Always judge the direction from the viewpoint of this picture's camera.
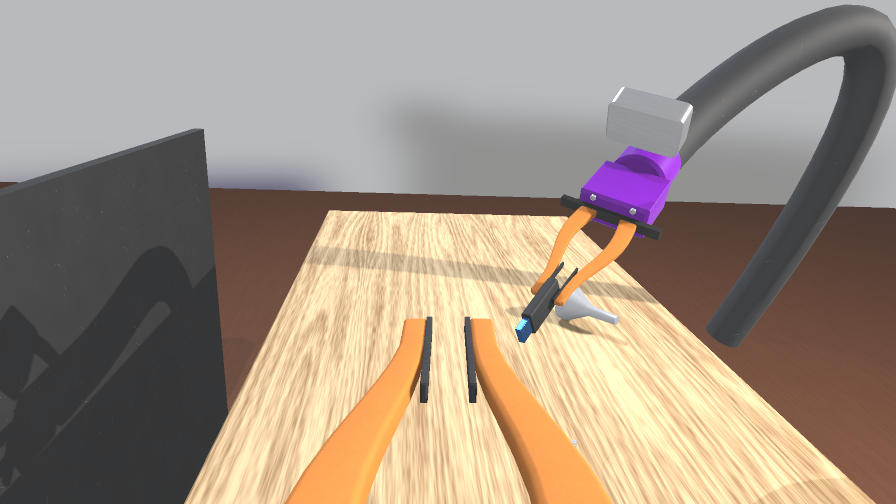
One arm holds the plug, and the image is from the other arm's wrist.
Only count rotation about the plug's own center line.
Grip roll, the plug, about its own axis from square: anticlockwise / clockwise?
anticlockwise

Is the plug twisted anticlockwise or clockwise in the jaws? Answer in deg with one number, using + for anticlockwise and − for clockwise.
18
